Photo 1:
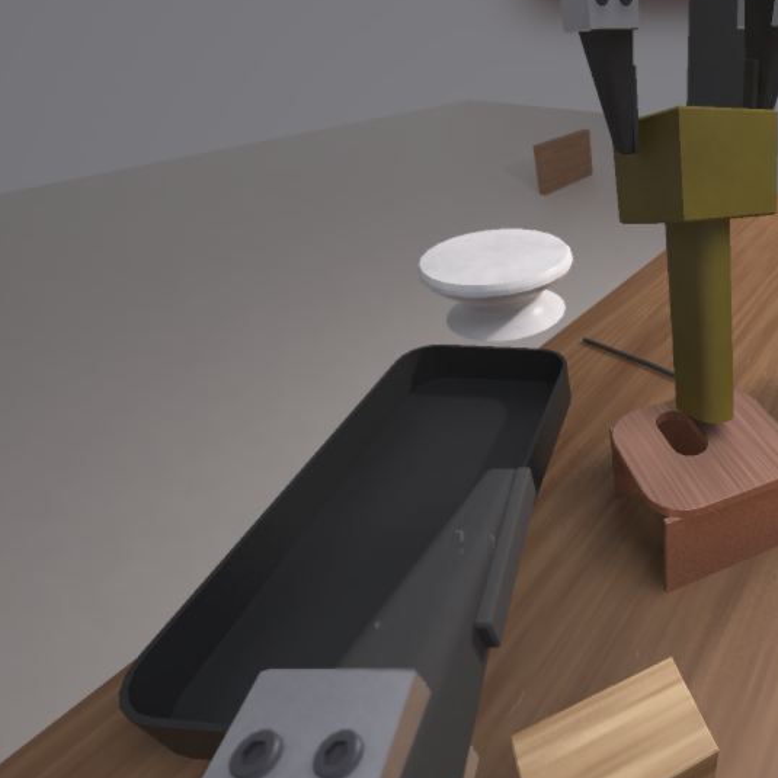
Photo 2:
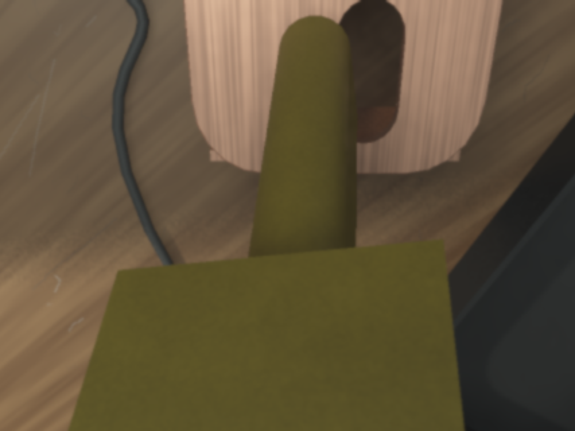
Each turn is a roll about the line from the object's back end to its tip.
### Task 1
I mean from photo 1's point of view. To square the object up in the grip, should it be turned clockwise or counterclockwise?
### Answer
clockwise
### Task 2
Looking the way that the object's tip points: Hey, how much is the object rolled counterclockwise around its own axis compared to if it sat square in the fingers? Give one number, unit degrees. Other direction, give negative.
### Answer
10
